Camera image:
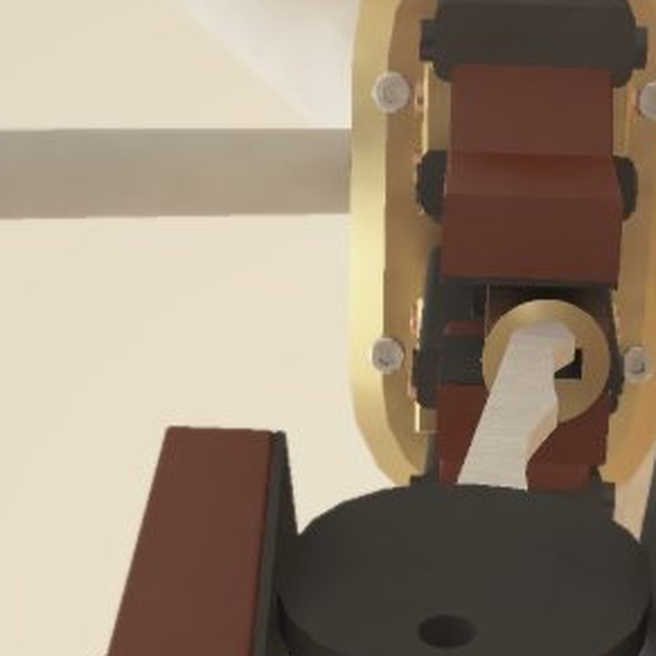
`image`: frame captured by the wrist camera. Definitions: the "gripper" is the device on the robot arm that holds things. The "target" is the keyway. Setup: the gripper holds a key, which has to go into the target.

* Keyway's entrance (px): (545, 362)
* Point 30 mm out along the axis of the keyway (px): (554, 475)
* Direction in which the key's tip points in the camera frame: [0.18, -0.57, 0.81]
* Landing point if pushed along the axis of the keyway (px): (549, 319)

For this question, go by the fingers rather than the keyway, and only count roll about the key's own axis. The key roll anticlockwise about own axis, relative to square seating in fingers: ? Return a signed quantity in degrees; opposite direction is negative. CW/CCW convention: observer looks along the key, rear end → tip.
0.6

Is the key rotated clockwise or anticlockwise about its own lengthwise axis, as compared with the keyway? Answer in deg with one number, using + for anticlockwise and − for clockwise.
0.0

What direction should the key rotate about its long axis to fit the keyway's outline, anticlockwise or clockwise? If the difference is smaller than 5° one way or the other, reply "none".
none

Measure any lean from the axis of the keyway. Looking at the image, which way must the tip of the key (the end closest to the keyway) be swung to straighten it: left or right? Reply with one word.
left

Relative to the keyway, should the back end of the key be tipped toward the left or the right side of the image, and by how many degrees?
Toward the right side, 9.5 degrees

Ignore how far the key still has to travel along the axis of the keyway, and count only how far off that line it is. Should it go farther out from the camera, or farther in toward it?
Farther out from the camera, 4 mm.

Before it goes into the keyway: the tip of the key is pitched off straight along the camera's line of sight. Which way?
Toward the lens

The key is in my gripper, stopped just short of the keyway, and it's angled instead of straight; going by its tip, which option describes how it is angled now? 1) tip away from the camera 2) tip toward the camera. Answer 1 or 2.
2
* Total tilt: 11.3°
